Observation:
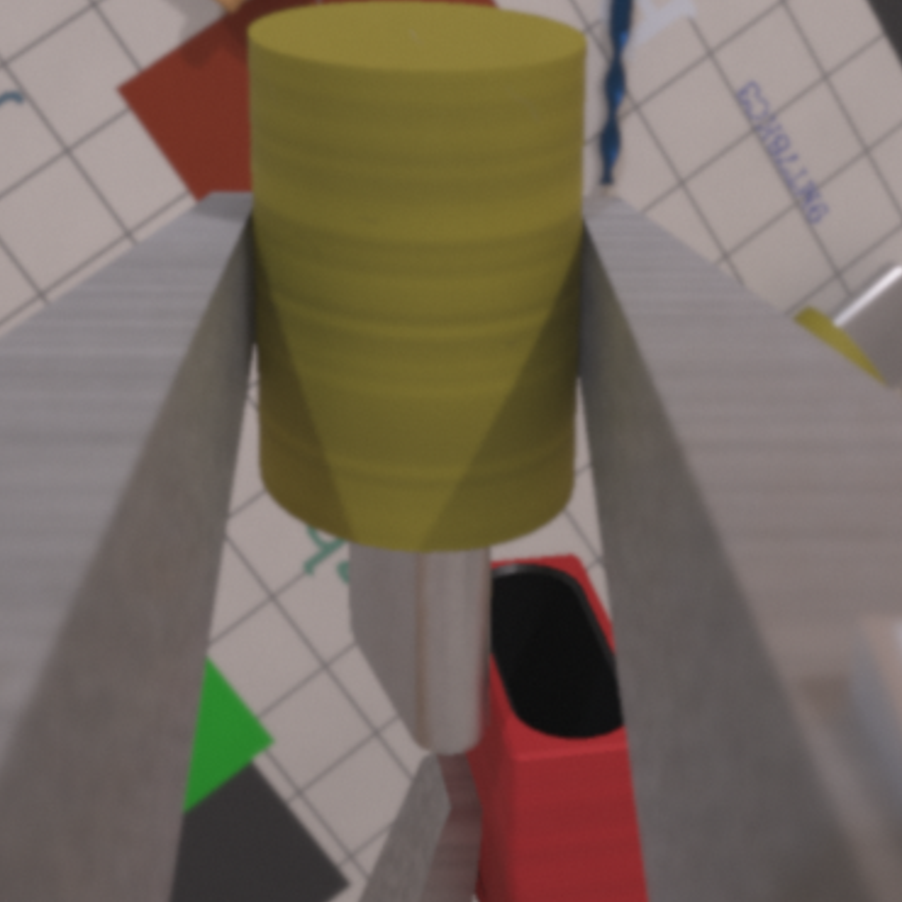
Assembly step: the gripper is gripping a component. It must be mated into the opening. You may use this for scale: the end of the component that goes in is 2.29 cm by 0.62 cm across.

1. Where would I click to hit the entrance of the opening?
(548, 643)

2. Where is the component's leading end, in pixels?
(415, 681)

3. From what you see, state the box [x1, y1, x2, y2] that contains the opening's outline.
[477, 566, 627, 735]

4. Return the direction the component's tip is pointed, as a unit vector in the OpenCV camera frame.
[-0.01, 0.97, 0.25]

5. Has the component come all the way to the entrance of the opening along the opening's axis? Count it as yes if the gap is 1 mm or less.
yes

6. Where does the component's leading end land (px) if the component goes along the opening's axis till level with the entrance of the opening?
(415, 687)

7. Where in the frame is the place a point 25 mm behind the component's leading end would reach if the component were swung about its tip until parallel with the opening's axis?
(417, 408)

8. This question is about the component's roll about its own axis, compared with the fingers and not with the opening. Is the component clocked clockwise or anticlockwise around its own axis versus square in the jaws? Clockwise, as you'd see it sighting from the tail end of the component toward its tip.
anticlockwise

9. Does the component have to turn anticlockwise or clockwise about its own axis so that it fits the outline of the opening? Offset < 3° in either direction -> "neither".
clockwise

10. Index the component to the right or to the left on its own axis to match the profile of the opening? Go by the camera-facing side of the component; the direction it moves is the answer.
left

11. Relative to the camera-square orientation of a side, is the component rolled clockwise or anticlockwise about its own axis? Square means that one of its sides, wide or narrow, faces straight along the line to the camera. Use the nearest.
anticlockwise

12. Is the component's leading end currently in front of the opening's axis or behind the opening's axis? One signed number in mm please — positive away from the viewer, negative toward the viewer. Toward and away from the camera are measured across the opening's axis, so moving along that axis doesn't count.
-6.9

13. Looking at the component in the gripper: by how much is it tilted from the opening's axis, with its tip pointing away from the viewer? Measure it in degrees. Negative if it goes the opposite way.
-3

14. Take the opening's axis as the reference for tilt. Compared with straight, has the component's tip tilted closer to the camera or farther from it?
Closer to the camera.
